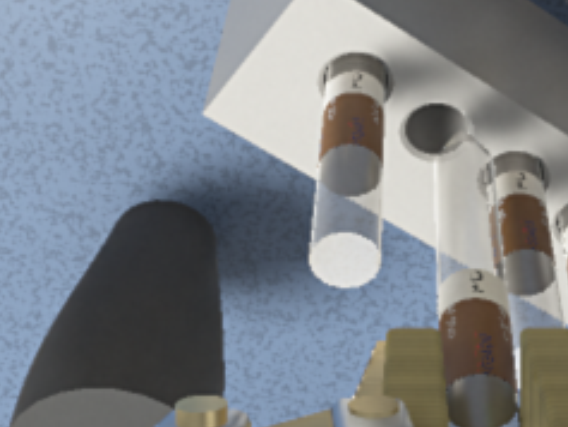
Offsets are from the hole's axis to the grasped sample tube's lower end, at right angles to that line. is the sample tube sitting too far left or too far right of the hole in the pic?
too far right
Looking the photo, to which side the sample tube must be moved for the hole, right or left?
Left
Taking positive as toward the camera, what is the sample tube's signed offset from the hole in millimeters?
+1.2 mm
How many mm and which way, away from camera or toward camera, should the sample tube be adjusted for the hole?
1.2 mm away from the camera.
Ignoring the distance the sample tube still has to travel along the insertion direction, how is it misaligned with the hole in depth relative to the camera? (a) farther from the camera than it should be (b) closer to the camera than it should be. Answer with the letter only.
b
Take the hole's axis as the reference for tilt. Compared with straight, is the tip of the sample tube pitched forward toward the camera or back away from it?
The tip is pitched back away from the camera.
